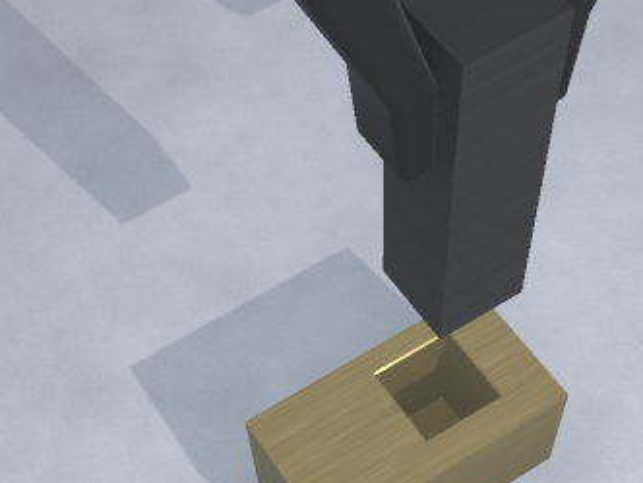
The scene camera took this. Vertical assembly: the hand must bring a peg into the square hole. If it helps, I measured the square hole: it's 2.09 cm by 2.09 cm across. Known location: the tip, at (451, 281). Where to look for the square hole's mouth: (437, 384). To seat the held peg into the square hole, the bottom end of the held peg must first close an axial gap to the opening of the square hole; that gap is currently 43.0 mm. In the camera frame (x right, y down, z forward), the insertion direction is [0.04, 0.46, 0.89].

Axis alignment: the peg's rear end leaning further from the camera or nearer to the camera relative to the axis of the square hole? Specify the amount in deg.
0°
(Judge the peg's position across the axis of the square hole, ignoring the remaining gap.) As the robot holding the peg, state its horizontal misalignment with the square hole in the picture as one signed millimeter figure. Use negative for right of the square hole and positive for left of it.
-1 mm
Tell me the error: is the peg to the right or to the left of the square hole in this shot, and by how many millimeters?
To the right, 1 millimeter
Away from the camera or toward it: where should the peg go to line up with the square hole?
Away from it
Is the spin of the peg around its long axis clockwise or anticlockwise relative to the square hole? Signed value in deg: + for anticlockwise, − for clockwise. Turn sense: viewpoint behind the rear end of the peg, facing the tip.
0
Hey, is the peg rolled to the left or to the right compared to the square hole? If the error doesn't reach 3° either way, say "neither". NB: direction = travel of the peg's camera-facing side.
neither
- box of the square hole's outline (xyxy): [375, 331, 501, 439]
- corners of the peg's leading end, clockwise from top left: (382, 270), (463, 225), (521, 291), (440, 339)
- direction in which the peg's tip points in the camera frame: [0.05, 0.47, 0.88]
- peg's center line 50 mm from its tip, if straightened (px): (469, 102)
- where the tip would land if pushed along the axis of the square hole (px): (441, 388)
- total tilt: 0°
